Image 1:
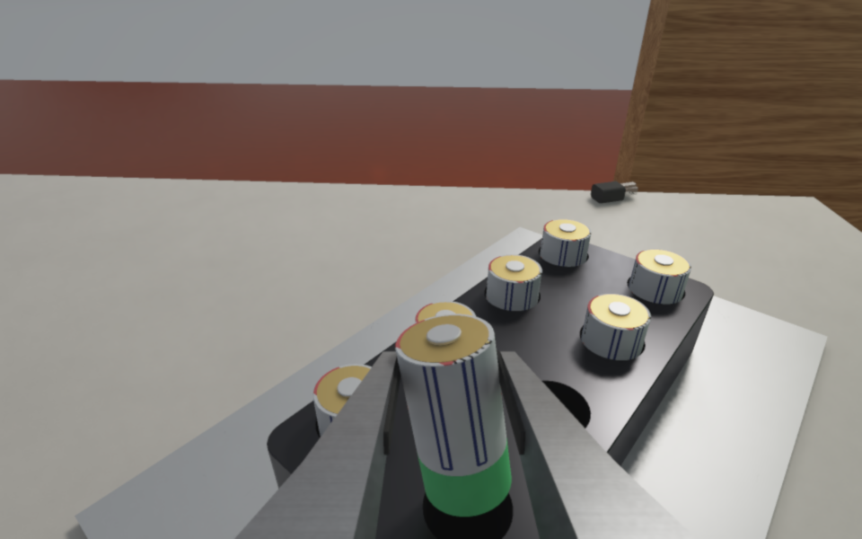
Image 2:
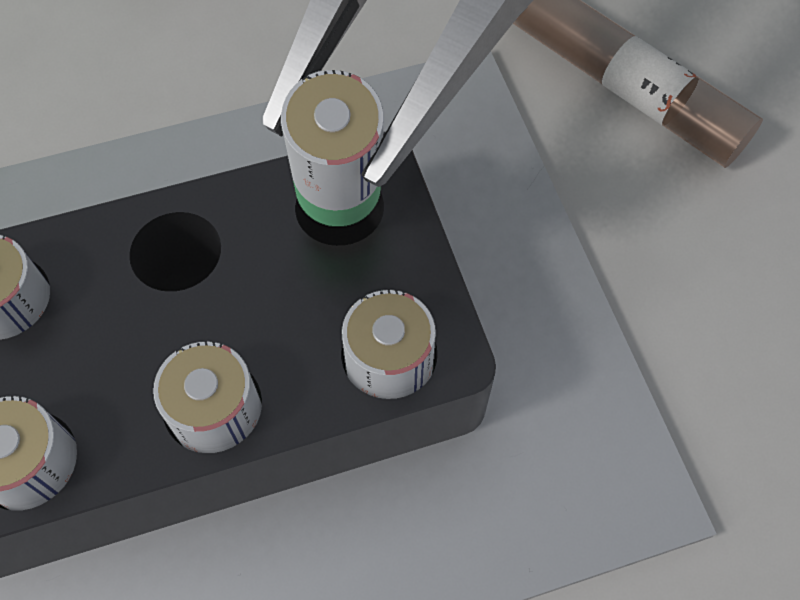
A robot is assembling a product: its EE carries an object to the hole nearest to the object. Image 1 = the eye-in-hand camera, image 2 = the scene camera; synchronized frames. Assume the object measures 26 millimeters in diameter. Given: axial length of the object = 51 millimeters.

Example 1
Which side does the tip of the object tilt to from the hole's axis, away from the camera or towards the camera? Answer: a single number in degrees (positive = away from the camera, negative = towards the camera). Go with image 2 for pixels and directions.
13
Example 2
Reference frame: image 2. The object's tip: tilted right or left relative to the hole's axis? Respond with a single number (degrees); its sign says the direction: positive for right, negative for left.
0
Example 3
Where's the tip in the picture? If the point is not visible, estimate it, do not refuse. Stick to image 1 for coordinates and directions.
(467, 481)
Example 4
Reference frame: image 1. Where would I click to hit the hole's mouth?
(467, 505)
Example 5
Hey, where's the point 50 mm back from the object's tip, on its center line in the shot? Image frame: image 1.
(444, 336)
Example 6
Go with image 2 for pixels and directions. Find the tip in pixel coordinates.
(338, 186)
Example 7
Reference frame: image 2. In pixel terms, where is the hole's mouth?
(339, 207)
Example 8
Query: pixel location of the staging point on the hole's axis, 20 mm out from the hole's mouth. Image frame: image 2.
(335, 171)
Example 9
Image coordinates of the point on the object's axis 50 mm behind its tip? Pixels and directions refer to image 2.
(332, 116)
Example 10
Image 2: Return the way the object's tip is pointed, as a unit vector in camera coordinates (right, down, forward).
[-0.04, 0.23, 0.97]
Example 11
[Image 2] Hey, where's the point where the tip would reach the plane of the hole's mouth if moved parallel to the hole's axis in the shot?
(340, 207)
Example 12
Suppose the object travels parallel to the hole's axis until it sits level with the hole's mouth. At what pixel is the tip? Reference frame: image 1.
(466, 505)
